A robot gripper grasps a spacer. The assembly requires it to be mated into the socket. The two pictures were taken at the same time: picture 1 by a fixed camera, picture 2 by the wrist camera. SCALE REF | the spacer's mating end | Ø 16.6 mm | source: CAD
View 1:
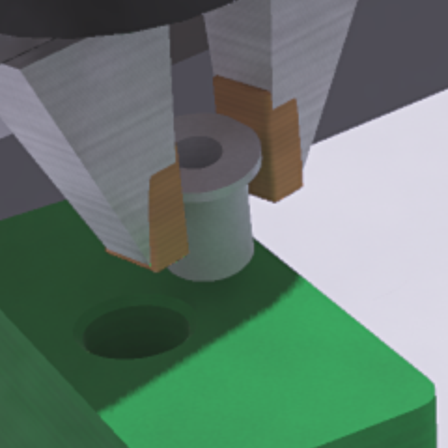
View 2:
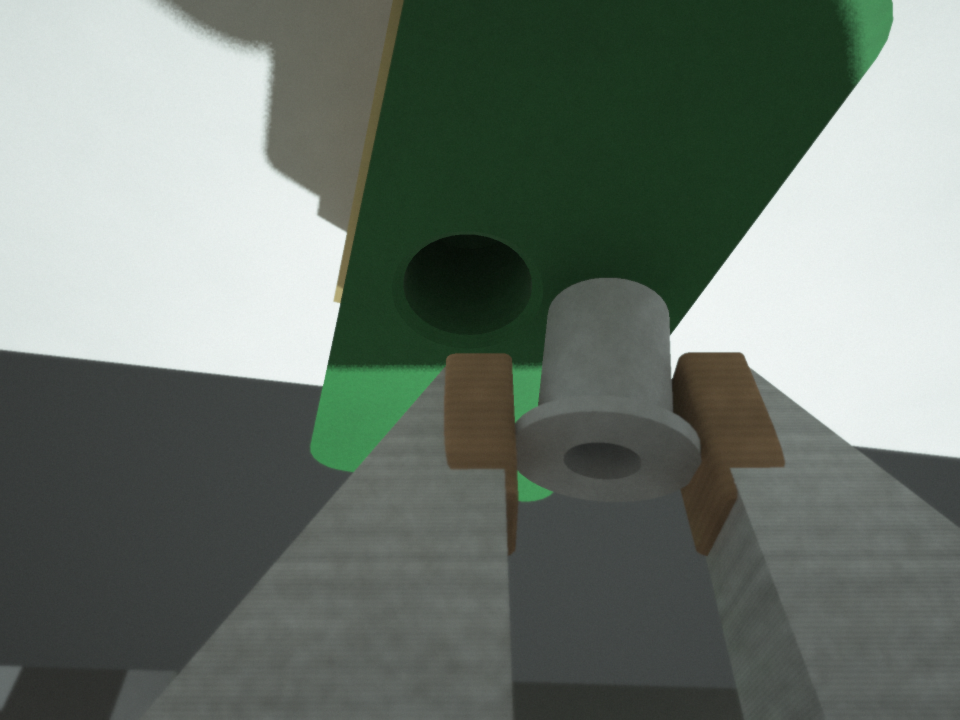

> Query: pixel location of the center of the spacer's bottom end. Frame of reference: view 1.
(207, 250)

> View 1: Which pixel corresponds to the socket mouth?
(135, 325)

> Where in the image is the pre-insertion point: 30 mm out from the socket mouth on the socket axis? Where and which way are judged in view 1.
(115, 173)

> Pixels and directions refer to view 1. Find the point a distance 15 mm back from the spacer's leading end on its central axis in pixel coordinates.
(200, 185)

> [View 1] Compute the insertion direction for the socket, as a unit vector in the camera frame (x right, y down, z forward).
[0.08, 0.83, 0.55]

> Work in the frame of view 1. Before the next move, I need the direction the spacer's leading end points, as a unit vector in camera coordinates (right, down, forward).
[0.08, 0.70, 0.71]

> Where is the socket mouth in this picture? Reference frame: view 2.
(467, 294)

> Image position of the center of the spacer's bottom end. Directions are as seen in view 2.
(607, 319)

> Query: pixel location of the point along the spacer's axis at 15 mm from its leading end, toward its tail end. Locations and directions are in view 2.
(604, 410)

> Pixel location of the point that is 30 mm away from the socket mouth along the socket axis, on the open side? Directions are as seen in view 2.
(463, 464)

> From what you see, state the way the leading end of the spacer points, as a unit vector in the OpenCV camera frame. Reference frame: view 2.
[0.14, -0.80, 0.58]

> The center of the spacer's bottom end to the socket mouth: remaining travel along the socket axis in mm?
6 mm

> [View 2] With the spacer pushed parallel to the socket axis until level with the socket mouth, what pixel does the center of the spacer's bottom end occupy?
(601, 292)

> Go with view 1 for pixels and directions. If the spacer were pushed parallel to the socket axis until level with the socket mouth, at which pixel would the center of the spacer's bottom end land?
(210, 279)

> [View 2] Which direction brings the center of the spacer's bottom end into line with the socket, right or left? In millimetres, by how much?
20 mm left

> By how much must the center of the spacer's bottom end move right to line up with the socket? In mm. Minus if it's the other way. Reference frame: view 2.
-20

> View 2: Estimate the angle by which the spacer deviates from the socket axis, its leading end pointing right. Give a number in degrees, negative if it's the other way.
9

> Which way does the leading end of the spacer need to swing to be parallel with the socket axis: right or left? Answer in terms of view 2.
left

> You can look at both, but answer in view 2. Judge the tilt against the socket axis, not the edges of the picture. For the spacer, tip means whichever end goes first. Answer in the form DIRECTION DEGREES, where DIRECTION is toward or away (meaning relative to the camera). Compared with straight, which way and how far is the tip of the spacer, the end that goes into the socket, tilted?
toward 7
